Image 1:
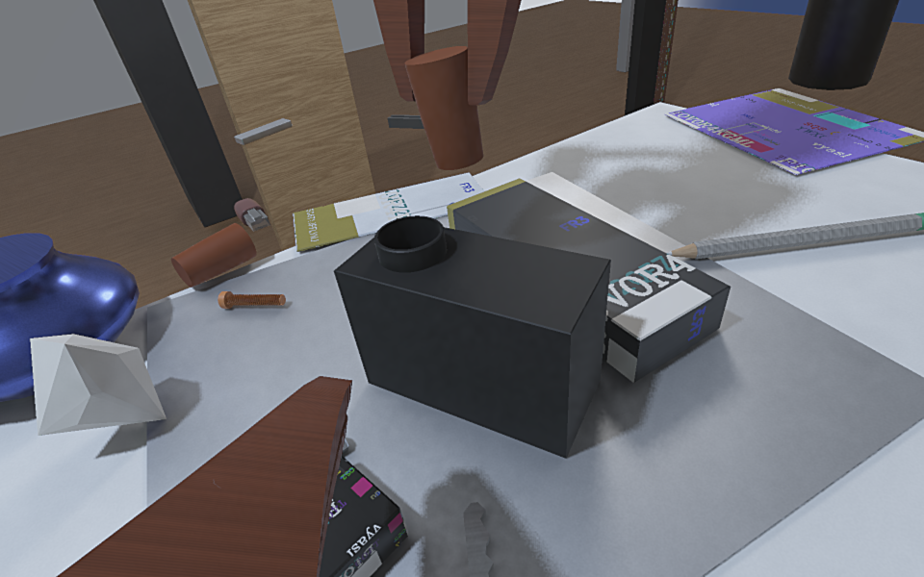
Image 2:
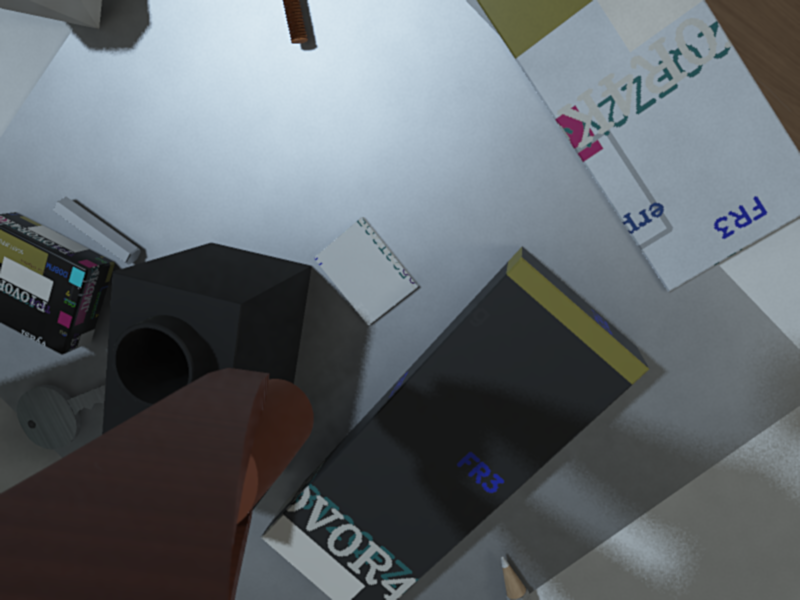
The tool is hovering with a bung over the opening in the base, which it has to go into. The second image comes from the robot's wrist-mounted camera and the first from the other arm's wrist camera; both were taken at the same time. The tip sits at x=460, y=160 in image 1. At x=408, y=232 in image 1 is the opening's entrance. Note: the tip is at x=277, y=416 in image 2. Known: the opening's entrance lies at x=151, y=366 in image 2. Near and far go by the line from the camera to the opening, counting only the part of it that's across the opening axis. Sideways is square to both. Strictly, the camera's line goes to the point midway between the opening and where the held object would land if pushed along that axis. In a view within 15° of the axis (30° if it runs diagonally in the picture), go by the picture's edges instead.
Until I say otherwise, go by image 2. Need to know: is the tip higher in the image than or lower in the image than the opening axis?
Lower
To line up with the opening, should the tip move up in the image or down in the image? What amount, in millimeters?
Up, 30.8 mm
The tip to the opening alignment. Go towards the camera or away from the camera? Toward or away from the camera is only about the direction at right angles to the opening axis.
Away
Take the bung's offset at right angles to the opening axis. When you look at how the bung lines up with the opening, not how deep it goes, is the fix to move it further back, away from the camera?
Yes
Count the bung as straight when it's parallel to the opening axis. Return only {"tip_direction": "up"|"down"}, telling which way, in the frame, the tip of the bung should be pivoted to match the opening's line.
{"tip_direction": "up"}
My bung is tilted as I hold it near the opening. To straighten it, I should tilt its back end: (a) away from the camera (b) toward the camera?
a
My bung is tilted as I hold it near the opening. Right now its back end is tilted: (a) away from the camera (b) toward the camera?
b
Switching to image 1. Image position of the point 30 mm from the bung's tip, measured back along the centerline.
x=442, y=83
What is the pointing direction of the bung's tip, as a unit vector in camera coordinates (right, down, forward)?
[0.22, 0.81, 0.55]
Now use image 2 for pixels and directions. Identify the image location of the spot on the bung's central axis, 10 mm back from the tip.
x=262, y=427
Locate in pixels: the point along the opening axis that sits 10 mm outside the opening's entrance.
x=130, y=379
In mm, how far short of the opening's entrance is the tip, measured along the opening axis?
9.9 mm
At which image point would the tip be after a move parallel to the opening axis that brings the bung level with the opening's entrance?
x=291, y=401
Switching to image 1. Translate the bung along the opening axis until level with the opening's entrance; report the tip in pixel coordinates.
x=462, y=182
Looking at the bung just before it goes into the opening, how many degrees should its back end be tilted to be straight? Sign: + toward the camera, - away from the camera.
+4°
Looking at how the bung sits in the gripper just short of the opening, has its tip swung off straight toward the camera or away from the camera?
Its tip has swung 4° toward the camera.
